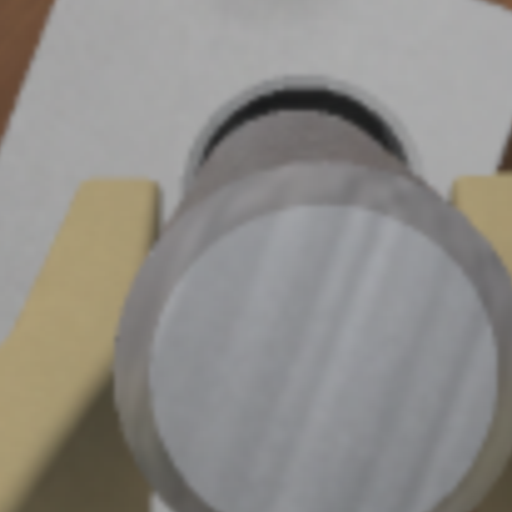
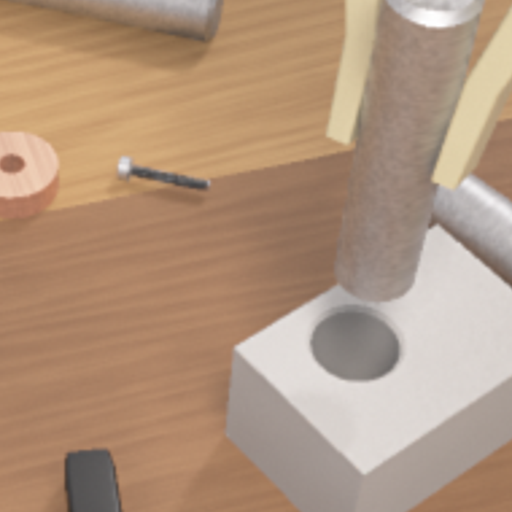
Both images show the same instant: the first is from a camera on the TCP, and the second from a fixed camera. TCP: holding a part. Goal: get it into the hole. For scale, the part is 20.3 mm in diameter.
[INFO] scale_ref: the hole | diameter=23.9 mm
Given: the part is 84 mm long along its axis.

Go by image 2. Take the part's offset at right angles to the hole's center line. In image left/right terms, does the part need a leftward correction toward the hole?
Yes
